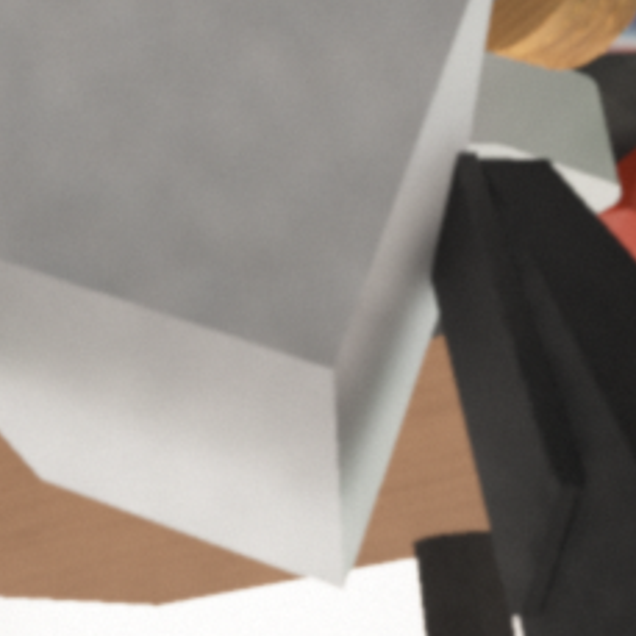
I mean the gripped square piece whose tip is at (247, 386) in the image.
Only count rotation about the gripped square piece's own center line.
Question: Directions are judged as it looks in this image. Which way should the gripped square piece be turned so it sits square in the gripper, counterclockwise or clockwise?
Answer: Counterclockwise

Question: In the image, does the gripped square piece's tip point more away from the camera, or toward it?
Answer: Away
